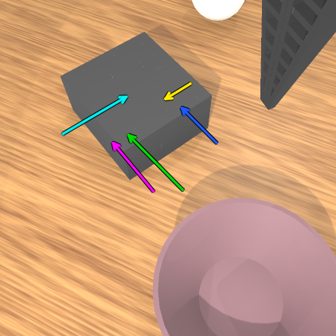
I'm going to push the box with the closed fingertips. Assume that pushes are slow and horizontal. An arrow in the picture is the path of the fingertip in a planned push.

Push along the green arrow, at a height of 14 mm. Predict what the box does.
It slides, and turns clockwise by about 20° (seen from above).
